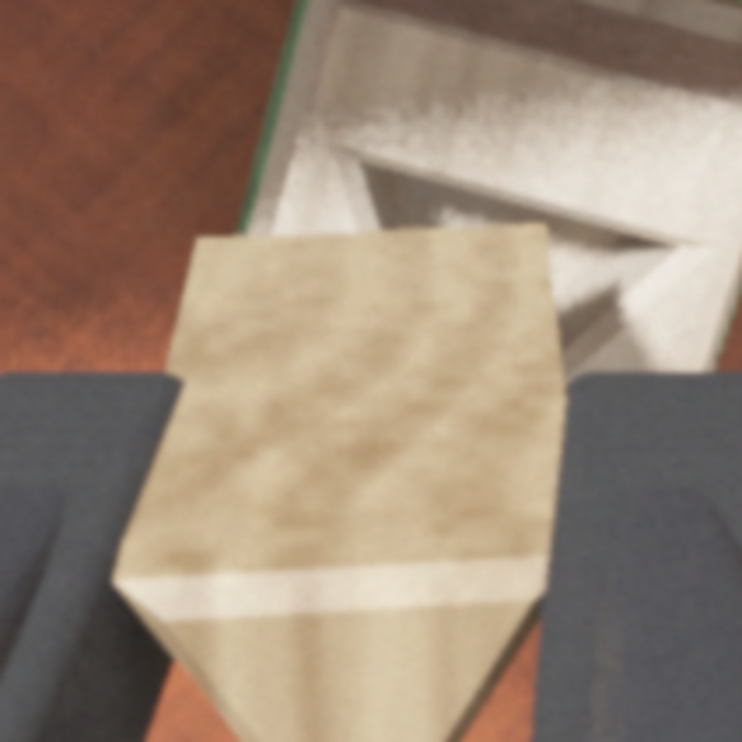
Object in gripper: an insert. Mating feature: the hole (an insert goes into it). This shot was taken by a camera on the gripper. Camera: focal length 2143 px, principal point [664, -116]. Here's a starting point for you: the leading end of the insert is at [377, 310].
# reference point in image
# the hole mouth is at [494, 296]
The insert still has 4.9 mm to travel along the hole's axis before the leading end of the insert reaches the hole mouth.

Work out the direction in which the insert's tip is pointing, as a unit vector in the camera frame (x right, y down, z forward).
[-0.10, -0.29, 0.95]
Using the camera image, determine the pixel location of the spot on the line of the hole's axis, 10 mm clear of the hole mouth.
[479, 387]
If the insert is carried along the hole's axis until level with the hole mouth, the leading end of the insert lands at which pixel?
[389, 269]
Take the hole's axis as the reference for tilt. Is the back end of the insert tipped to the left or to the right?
right
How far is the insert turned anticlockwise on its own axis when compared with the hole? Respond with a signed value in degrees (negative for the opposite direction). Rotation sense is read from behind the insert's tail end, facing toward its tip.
16
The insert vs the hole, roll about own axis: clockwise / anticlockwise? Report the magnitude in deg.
anticlockwise, 16°
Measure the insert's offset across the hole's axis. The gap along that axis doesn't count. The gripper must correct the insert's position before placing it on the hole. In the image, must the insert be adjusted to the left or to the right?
To the right
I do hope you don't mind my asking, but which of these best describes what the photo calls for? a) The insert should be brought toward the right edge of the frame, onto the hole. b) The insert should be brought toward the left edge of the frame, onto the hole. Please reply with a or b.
a
